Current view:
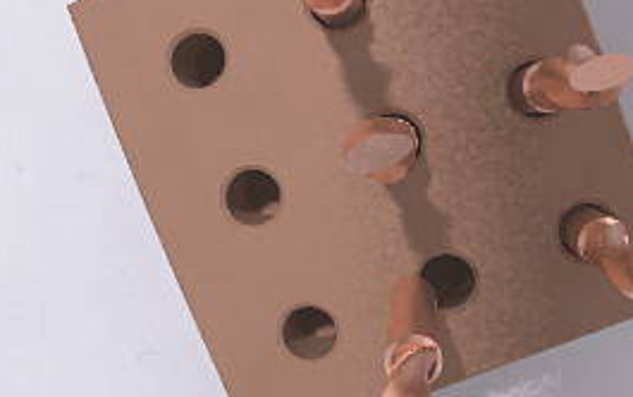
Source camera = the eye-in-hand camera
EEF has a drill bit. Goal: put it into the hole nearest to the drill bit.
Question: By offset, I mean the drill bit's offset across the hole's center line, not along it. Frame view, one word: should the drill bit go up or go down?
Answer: up
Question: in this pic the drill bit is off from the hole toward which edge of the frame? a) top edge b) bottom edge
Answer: b
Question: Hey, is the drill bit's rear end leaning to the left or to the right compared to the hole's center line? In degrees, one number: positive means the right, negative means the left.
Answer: 0.6
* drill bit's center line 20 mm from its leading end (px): [413, 330]
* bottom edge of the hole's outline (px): [446, 310]
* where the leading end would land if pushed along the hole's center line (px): [412, 296]
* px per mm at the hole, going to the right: 5.1
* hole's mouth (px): [447, 282]
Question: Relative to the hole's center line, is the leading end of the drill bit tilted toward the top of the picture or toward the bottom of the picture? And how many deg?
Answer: 4.9° up
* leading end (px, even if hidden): [412, 297]
